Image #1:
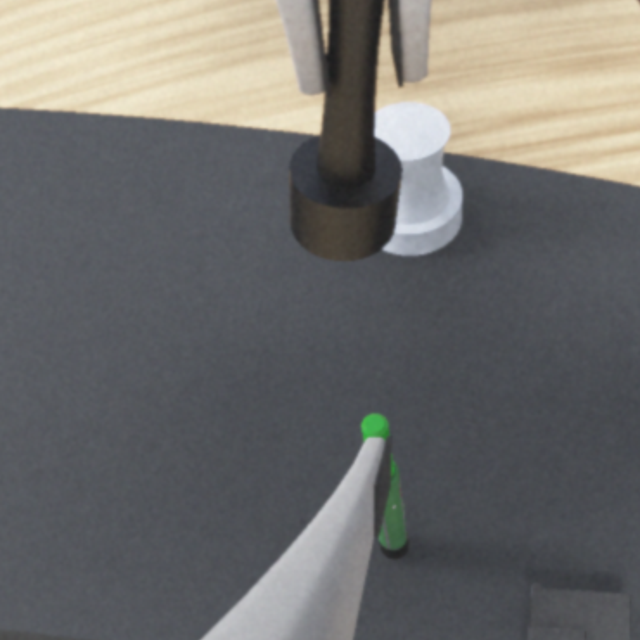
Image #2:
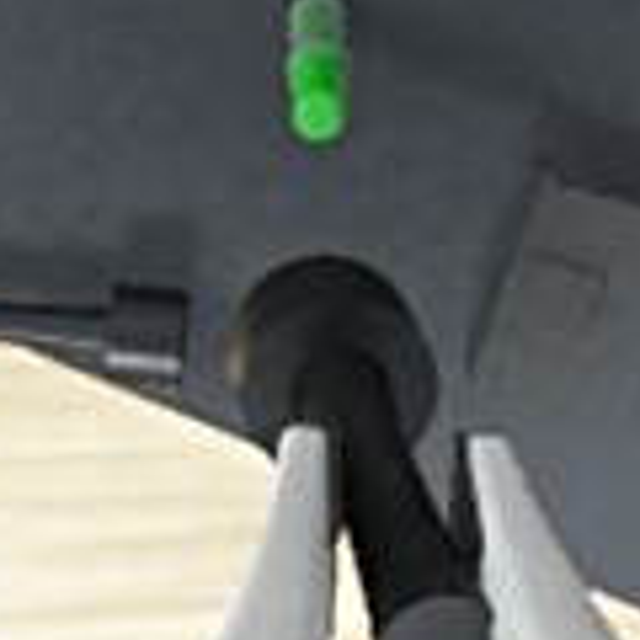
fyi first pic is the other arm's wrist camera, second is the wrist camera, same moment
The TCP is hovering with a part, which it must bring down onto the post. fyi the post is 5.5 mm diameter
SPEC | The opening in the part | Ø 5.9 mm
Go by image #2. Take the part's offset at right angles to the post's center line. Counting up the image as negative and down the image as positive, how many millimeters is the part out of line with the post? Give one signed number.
+3 mm
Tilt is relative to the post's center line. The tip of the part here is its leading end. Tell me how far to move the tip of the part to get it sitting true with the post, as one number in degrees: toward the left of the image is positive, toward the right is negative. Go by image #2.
-8°
